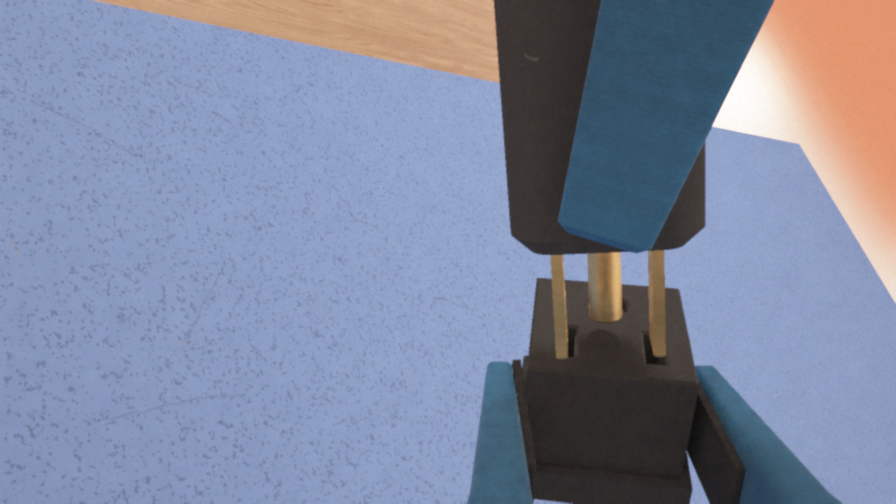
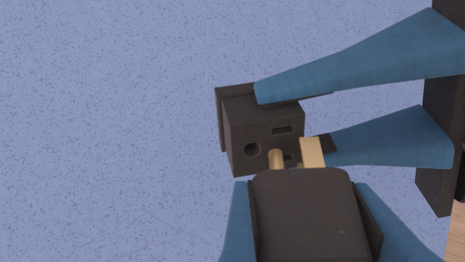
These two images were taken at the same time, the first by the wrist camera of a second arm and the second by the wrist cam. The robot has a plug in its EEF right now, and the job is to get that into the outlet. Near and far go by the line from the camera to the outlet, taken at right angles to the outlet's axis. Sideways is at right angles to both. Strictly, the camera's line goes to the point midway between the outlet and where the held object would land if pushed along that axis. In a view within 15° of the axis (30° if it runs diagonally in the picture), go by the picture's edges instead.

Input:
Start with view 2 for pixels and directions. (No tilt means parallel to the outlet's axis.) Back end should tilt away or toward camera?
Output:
toward
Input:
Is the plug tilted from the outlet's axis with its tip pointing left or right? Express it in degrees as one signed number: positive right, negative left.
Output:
13
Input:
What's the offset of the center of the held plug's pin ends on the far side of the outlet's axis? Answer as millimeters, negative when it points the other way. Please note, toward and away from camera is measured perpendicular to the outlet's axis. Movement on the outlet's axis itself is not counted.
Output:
3.3
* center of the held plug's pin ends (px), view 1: (607, 334)
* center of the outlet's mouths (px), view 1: (609, 324)
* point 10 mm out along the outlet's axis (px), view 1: (616, 267)
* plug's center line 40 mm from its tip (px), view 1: (596, 44)
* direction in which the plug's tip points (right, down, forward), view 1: [0.09, 0.95, 0.29]
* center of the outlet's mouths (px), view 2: (268, 147)
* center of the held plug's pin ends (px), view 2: (292, 151)
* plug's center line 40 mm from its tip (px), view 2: (308, 257)
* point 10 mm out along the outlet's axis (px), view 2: (276, 166)
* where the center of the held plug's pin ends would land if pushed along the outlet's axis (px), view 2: (289, 145)
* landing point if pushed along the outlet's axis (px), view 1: (605, 353)
